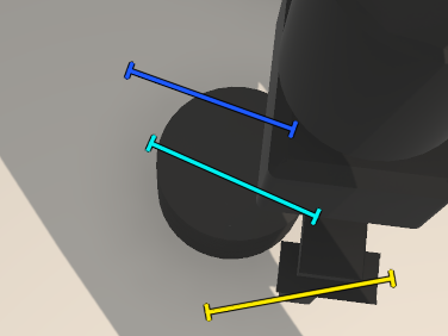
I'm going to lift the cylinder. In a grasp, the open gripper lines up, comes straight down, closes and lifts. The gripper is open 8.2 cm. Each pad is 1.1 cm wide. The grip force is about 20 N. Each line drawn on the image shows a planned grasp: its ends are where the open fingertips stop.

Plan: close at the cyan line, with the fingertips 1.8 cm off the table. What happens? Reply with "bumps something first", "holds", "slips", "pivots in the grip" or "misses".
holds
